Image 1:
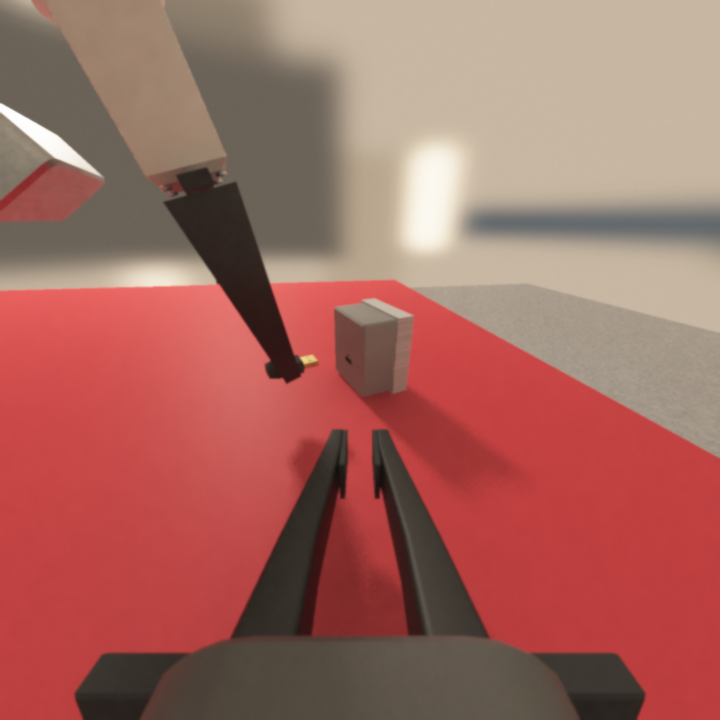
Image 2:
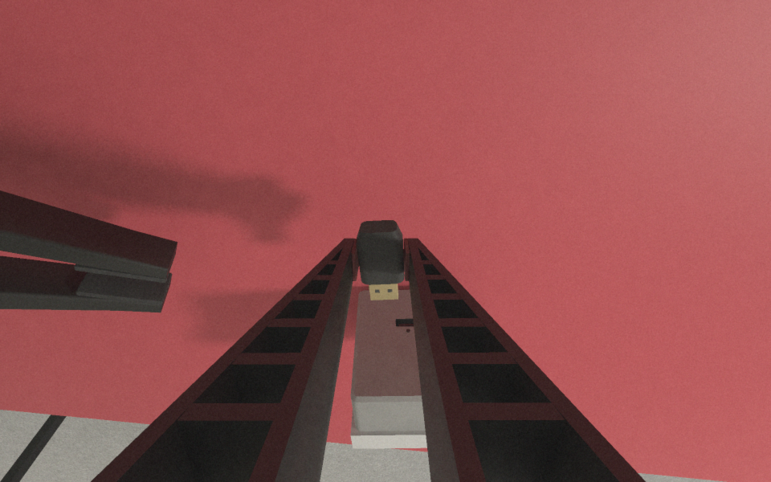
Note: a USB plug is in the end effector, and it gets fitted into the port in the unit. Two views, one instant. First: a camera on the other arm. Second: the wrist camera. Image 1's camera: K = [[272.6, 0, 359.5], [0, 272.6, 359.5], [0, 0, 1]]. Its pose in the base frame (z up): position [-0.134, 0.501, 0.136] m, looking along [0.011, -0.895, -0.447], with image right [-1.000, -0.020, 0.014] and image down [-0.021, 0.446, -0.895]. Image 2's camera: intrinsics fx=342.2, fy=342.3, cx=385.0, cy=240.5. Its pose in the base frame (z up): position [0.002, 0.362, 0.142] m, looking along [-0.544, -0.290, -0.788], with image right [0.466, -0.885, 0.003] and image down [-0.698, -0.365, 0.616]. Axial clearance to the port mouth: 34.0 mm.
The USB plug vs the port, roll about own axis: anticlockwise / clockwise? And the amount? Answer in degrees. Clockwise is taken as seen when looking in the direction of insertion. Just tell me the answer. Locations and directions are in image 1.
0 deg
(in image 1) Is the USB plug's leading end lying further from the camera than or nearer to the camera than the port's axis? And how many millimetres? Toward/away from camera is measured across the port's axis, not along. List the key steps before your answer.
Image 1: tip at x=315, y=360, port at x=348, y=360
Image 2: tip at x=384, y=296, port at x=407, y=322
Let g be the gap along the axis, d the offset away from image 1's camera, and s the offset downward in image 1
s ≈ -5.7 mm
In image 1 it looks 25.1 mm out along the axis: 0.92 g + 0.38 d = 25.1
In image 2 it looks -10.4 mm across the axis (right is positive): 0.84 d - 0.54 s = -10.4
Solving: g = 33.9 mm, d = -16.0 mm
So: nearer, 16.0 mm
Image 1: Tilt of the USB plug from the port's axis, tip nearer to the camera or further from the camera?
further
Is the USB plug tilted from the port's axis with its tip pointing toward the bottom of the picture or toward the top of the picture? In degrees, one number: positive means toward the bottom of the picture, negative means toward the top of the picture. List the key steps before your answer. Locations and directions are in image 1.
Tip at x=315, y=360
30 mm back along its center line: x=277, y=368
If it were straight, that would be at x=276, y=368
The difference has a component of 0.8 px toward the bottom of the picture
At about 1.36 px/mm, that's 0.8 / 1.36 = 0.6 mm
Its tail end leans asin(0.6 / 30) = 1° that way, so its tip points toward the top of the picture
So: -1
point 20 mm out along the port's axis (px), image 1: x=327, y=364
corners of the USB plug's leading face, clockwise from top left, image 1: x=312, y=354, x=318, y=360, x=318, y=365, x=312, y=359
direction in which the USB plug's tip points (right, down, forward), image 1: [0.87, -0.21, 0.45]
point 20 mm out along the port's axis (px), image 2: x=408, y=296
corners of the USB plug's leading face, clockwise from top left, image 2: x=370, y=293, x=398, y=291, x=398, y=299, x=370, y=300
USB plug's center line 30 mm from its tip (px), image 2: x=379, y=242
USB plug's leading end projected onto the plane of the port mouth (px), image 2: x=385, y=343
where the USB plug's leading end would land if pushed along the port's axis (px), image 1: x=354, y=352
